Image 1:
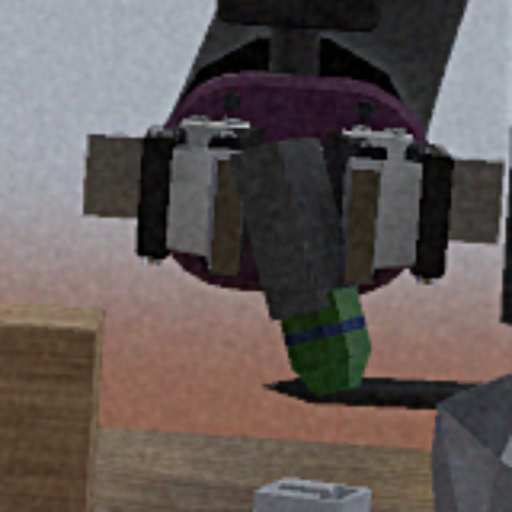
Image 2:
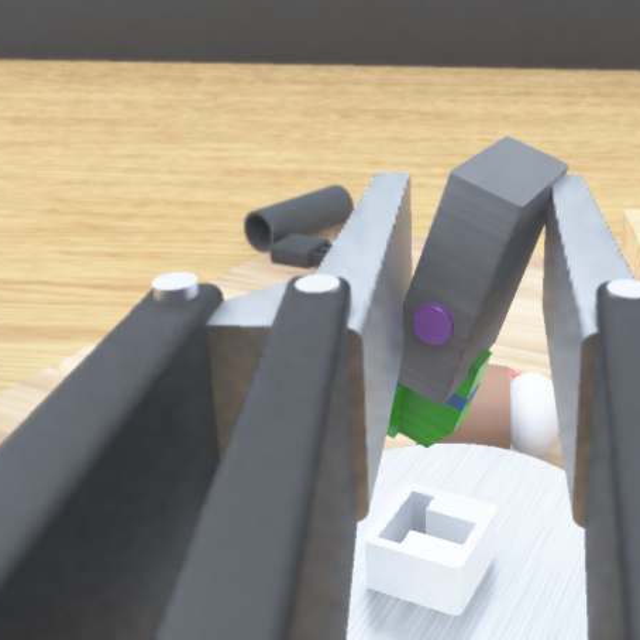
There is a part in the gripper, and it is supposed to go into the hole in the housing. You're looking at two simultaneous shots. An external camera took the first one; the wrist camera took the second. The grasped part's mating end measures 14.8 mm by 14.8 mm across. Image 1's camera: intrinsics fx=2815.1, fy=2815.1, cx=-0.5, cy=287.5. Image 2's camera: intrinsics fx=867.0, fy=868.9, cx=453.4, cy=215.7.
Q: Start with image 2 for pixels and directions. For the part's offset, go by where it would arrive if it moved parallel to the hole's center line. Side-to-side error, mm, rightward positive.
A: -3.8 mm
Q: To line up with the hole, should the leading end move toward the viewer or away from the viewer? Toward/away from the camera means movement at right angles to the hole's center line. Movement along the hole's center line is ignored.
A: Away
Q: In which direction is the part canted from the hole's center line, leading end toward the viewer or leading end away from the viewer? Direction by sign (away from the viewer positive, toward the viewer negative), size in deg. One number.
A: +9
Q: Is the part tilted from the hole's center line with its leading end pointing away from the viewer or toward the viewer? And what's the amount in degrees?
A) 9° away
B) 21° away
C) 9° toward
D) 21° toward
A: A
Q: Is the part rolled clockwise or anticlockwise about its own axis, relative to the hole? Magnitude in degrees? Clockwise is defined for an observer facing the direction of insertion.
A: Anticlockwise, 1°
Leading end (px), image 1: [336, 390]
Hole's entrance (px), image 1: [313, 490]
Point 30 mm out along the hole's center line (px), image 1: [322, 349]
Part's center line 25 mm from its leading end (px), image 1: [307, 275]
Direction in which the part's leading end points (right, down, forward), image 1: [0.25, 0.97, -0.03]
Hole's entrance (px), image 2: [432, 522]
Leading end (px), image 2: [411, 432]
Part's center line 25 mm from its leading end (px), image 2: [455, 318]
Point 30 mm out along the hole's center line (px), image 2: [432, 379]
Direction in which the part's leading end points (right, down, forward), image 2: [-0.31, 0.86, 0.41]
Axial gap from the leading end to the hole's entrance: 21.0 mm
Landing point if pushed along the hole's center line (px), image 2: [411, 532]
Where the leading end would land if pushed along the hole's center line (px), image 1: [330, 488]
